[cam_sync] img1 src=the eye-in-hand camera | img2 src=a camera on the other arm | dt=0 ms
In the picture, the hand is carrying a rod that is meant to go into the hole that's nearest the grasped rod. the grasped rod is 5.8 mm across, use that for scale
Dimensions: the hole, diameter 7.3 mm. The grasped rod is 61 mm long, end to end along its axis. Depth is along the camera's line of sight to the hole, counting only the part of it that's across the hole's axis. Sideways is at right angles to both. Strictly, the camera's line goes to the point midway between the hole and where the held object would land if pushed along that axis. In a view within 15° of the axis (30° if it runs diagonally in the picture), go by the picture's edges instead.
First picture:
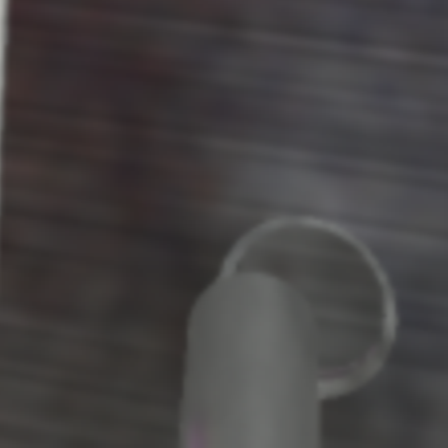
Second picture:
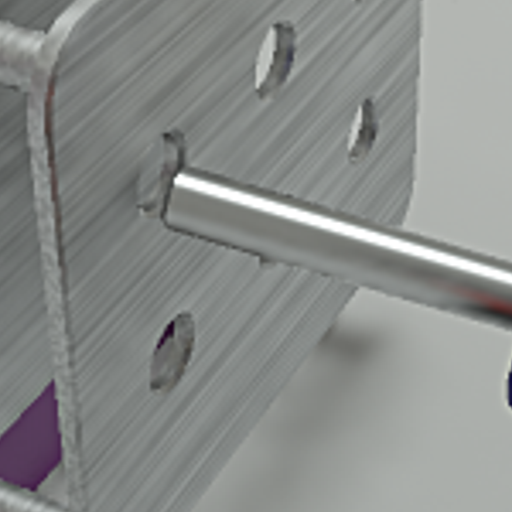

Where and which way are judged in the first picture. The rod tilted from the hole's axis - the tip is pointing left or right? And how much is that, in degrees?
14° left
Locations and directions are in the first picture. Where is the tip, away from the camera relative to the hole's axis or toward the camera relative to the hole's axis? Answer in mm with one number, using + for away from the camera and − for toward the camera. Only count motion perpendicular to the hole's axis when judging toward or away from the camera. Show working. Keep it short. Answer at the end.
The first picture: tip at (253, 323), hole at (305, 307)
The second picture: tip at (169, 194), hole at (162, 173)
Let g be the gap along the axis, d the offset away from the first picture's camera, and s the offset to the right in the first picture
s ≈ -1.7 mm
In the first picture it looks 1.8 mm out along the axis: 0.4 g + 0.92 d + 0.02 s = 1.8
In the second picture it looks 1.2 mm out along the axis: 0.9 g + 0.13 d + 0.42 s = 1.2
Solving: g = 2.0 mm, d = 1.1 mm
=> 1.1
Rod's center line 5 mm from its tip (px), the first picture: (251, 387)
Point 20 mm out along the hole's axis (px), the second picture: (365, 235)
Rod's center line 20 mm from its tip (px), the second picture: (387, 259)
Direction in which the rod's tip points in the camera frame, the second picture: [-0.96, -0.28, 0.03]
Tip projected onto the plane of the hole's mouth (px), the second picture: (150, 189)
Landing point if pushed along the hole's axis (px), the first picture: (261, 307)
